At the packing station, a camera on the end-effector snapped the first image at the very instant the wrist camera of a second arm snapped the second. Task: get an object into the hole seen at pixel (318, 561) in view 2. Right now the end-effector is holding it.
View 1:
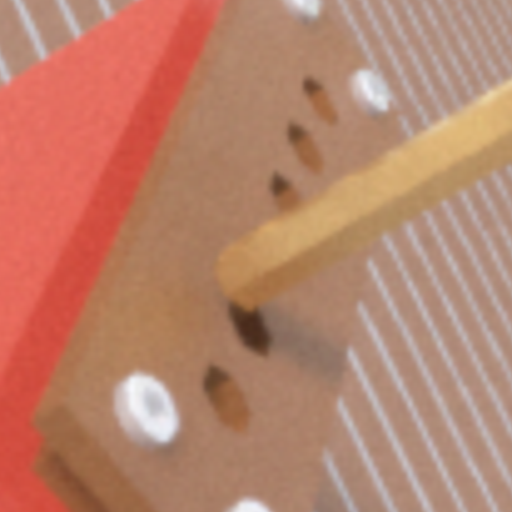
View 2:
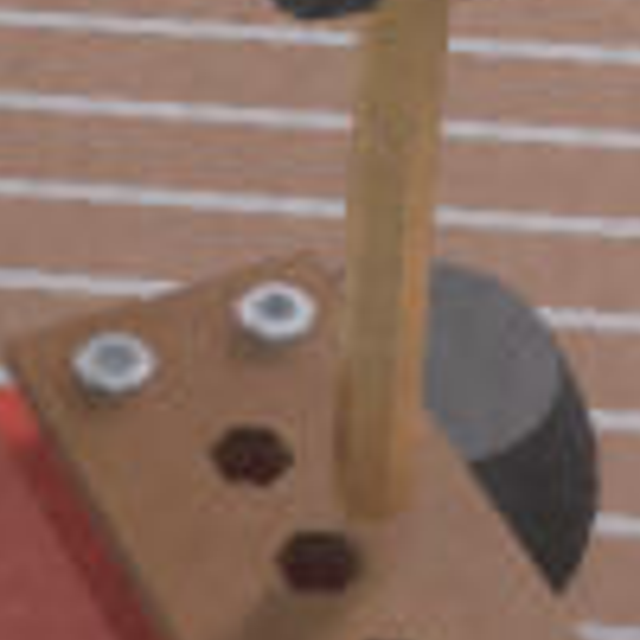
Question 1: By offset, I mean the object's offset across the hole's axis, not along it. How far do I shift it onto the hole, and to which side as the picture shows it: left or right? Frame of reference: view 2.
3 mm to the left
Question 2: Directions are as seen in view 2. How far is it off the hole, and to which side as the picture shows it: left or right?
3 mm to the right
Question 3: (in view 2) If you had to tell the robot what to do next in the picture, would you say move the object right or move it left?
I'd say move it left.
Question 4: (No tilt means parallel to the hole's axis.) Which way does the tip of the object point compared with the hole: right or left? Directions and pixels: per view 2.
Right
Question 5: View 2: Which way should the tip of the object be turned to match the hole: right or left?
Left
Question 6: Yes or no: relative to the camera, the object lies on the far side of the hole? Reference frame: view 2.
Yes
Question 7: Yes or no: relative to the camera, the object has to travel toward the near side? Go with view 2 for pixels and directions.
Yes
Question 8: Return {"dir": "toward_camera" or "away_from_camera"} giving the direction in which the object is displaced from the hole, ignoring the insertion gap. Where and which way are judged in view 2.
{"dir": "away_from_camera"}
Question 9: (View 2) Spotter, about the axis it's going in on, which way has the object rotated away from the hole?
Clockwise
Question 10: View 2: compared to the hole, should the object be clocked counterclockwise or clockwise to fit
counterclockwise
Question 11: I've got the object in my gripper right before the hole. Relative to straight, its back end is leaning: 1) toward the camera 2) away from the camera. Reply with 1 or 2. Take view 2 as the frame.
2
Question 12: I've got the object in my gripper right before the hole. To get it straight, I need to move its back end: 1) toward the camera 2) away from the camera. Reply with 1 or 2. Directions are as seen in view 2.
1
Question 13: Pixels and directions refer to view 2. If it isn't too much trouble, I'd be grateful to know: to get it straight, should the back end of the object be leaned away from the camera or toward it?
Toward
